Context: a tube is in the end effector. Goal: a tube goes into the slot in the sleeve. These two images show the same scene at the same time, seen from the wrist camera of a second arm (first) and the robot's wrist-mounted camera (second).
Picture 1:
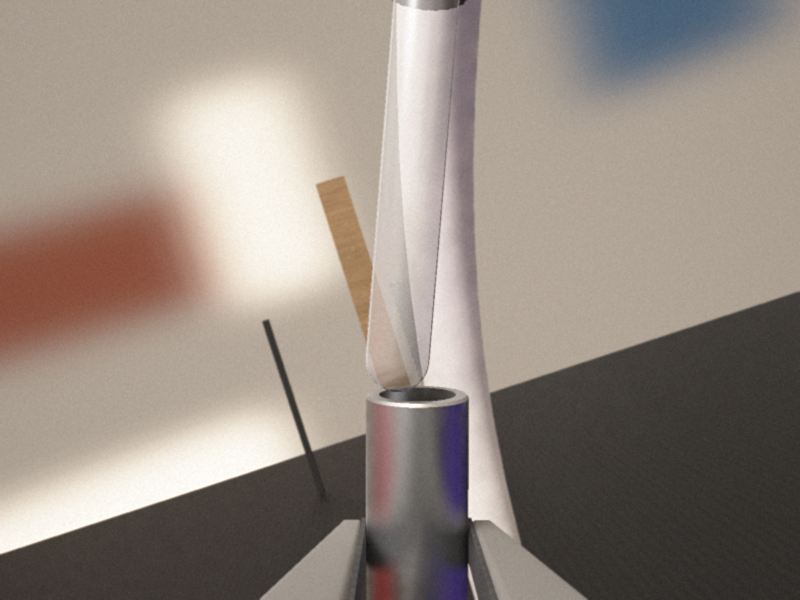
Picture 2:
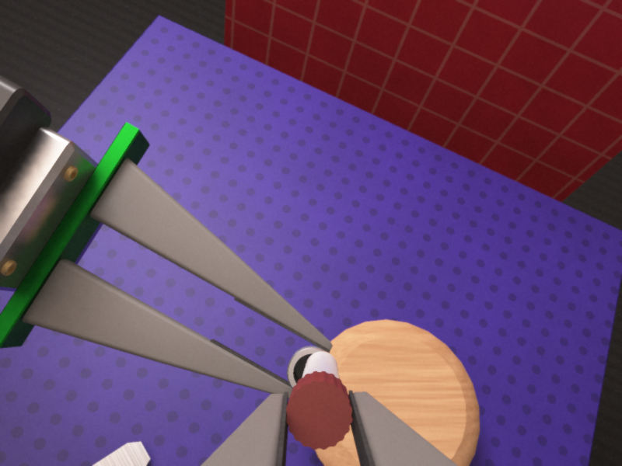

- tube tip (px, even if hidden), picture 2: [321, 365]
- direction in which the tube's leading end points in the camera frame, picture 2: [0.03, 0.12, 0.99]
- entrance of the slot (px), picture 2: [311, 372]
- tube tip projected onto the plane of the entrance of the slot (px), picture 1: [395, 392]
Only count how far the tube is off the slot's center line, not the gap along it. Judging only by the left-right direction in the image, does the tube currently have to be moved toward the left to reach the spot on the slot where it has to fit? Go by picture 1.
No
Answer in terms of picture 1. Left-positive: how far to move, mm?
-3.3 mm
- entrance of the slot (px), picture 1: [417, 394]
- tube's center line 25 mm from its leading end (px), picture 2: [321, 377]
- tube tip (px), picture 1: [395, 390]
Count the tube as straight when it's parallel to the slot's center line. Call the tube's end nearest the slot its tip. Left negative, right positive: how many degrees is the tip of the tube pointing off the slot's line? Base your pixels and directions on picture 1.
-4.6°
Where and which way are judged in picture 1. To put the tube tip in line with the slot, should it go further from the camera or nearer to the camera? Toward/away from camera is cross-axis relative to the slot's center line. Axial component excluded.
nearer
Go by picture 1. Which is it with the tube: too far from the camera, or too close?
Too far from the camera, 1.6 mm.
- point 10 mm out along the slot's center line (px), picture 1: [417, 326]
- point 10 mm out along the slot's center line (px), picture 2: [312, 375]
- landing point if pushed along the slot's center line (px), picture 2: [321, 365]
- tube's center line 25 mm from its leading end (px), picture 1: [408, 223]
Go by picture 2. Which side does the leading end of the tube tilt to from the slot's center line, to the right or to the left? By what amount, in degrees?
2.2 degrees right
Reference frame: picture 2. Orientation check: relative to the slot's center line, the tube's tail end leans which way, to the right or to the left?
left
